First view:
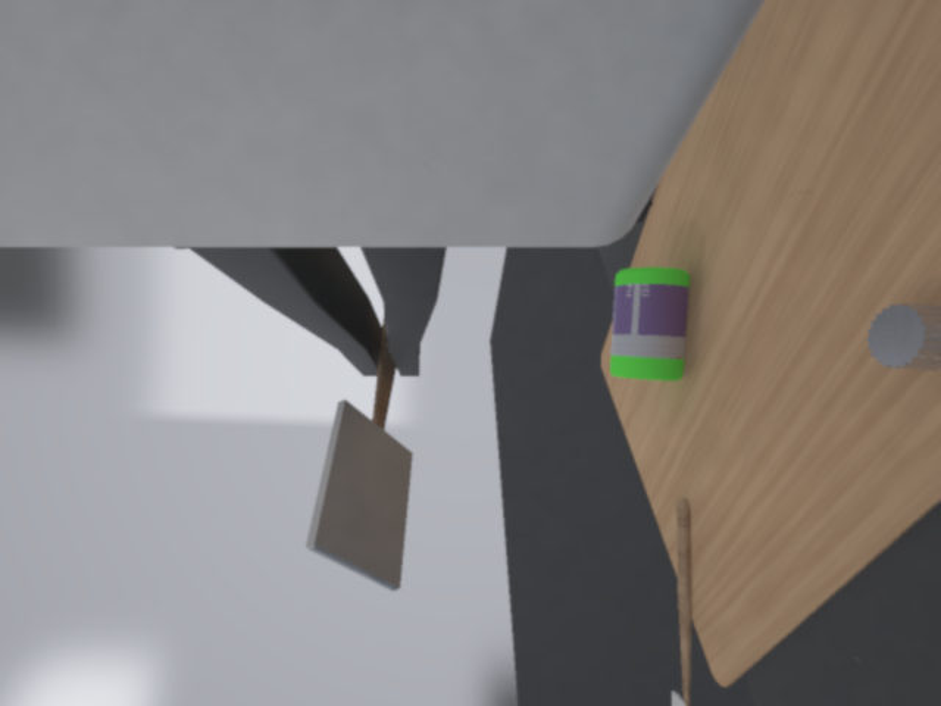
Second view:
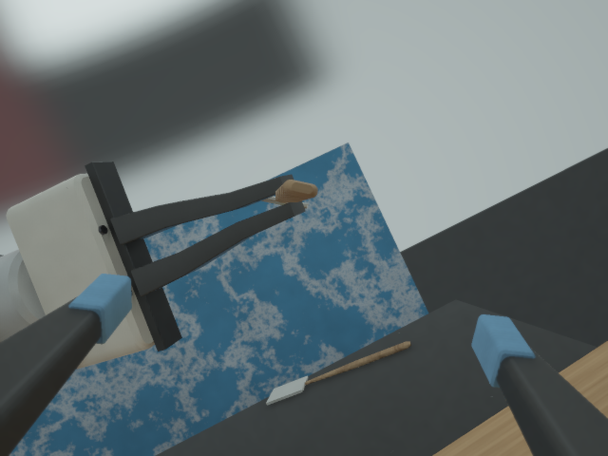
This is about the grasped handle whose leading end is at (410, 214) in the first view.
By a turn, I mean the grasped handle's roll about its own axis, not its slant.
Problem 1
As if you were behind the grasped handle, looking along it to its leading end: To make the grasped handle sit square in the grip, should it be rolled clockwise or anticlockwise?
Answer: clockwise
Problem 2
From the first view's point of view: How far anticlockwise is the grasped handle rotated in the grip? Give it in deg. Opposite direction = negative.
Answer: 32
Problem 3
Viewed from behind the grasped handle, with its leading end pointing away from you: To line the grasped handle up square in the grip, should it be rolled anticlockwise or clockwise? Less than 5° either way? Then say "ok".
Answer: clockwise
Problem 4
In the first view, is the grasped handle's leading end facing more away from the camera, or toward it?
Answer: away
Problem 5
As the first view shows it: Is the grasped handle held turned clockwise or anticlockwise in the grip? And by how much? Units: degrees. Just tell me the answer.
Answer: anticlockwise, 32°
